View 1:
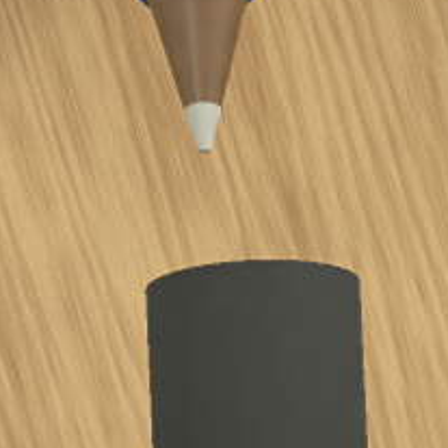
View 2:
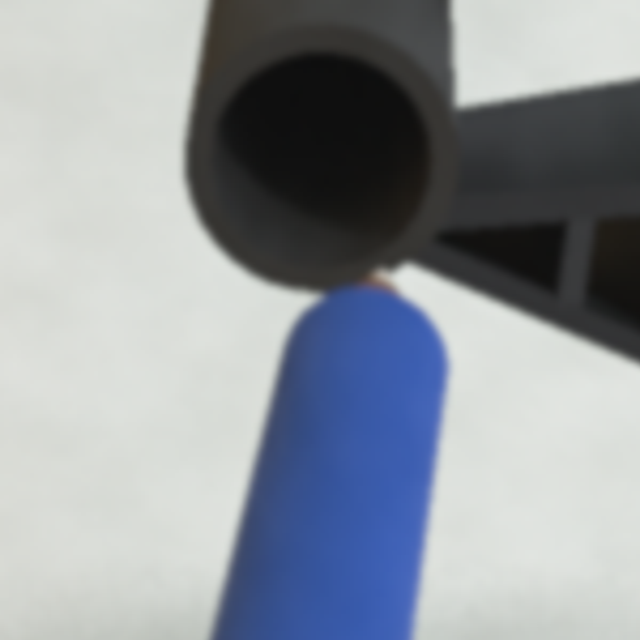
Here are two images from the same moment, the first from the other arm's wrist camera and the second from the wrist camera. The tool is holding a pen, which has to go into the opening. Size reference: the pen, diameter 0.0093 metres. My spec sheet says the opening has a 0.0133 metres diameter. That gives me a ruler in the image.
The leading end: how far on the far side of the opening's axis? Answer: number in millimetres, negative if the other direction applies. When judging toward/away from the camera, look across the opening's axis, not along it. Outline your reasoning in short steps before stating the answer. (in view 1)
View 1: leading end at (204, 151), opening at (252, 287)
View 2: leading end at (381, 279), opening at (320, 162)
Let g be the gap along the axis, d the offset away from view 1's camera, and s the offset to the right in view 1
s ≈ -3.2 mm
In view 1 it looks 10.1 mm out along the axis: 0.97 g - 0.23 d = 10.1
In view 2 it looks 3.9 mm across the axis (right is positive): -1.0 d + 0.02 s = 3.9
Solving: g = 9.5 mm, d = -4.0 mm
So: -4.0
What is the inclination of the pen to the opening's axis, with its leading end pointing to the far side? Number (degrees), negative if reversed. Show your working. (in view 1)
Leading end at (204, 151)
10 mm back along its center line: (198, 23)
If it were straight, that would be at (198, 19)
The difference has a component of 3.8 px to the far side
At about 5.52 px/mm, that's 3.8 / 5.52 = 0.7 mm
Its back end leans asin(0.7 / 10) = 4° that way, so its leading end points to the near side
So: -4
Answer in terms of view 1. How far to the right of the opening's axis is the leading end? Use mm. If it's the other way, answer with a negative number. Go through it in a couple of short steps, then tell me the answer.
Leading end at (204, 151), opening at (252, 287)
Gap along the axis ≈ 9.4 mm
Pushed straight in, it lands at (210, 276)
Its miss has a component of 42.0 px left
Scale that way ≈ 13.17 px/mm
Offset = 42.0 / 13.17 = 3.2 mm
So: -3.2
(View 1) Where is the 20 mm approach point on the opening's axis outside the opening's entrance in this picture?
(241, 31)
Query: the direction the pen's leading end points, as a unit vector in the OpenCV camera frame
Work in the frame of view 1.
[0.05, 0.99, -0.10]
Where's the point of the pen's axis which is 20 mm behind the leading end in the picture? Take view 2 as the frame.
(353, 424)
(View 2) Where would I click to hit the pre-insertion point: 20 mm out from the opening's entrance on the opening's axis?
(312, 292)
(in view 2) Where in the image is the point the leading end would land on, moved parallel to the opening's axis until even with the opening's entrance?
(382, 219)
